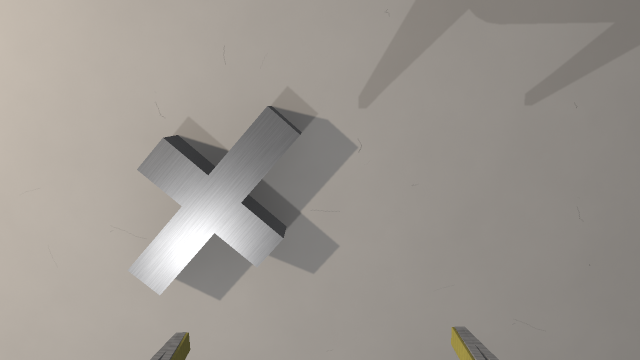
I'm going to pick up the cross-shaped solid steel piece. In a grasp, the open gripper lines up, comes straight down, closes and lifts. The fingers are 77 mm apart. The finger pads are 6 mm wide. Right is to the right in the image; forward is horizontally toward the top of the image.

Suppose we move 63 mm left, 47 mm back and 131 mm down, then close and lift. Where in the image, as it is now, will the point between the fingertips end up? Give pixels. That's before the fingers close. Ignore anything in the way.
[220, 290]

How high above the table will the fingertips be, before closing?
15 mm

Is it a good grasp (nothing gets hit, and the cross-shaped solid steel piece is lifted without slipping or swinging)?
No

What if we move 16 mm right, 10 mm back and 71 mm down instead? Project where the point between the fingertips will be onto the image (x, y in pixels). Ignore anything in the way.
[352, 273]

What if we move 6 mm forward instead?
[320, 318]
